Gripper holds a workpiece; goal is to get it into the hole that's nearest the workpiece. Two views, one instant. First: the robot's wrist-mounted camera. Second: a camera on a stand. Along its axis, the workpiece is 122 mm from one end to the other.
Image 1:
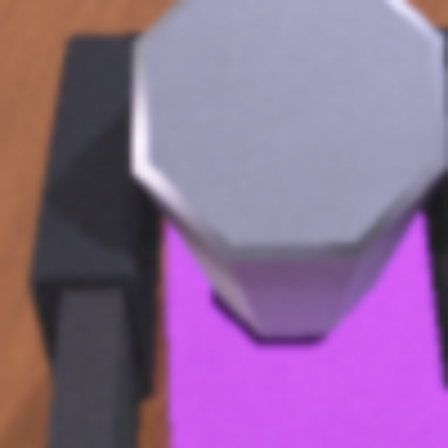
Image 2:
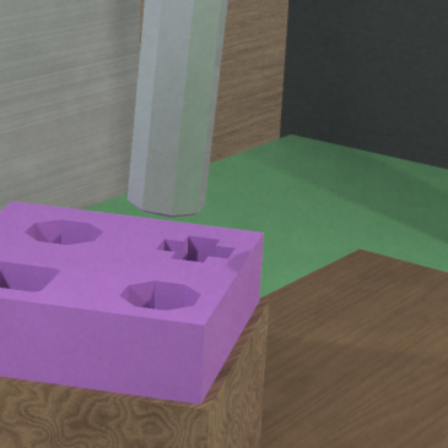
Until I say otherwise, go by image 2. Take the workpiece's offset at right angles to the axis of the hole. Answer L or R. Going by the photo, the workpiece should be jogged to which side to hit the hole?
L
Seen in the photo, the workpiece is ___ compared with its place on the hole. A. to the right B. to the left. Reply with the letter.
A
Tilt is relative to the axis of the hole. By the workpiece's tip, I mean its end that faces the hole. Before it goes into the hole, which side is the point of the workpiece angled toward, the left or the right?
It's angled toward the left.
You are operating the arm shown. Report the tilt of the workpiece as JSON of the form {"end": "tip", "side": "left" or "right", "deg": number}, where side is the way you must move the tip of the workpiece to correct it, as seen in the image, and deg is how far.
{"end": "tip", "side": "right", "deg": 4}
